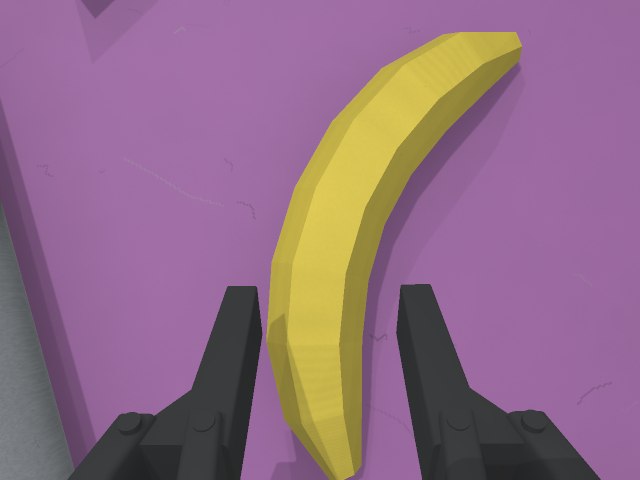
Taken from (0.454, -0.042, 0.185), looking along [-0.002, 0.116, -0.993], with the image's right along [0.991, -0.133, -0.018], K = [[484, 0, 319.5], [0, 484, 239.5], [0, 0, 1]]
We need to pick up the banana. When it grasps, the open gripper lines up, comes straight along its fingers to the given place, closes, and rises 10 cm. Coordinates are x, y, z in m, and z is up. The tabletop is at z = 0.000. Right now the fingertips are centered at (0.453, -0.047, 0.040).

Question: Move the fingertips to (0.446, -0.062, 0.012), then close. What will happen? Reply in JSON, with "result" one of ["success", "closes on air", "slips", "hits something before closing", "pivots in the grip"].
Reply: {"result": "success"}

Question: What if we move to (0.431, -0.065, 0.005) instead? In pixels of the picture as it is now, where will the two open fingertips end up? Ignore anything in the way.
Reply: (218, 368) and (330, 367)
